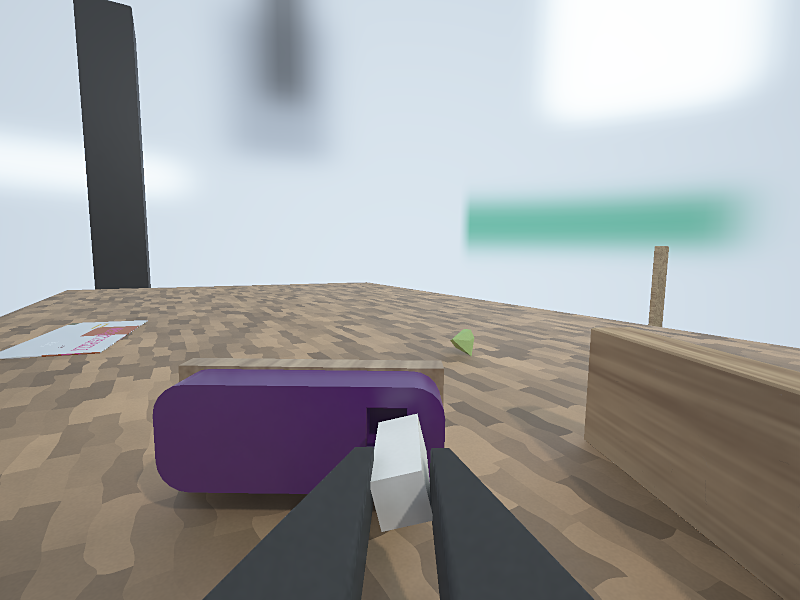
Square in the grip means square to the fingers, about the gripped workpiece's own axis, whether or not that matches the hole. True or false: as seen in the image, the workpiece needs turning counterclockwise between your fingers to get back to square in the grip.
False

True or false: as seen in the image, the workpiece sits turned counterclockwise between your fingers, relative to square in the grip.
True

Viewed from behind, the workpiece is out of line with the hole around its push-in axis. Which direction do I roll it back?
Clockwise

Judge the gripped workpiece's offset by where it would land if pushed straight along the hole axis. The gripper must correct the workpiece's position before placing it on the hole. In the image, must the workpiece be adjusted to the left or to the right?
To the left
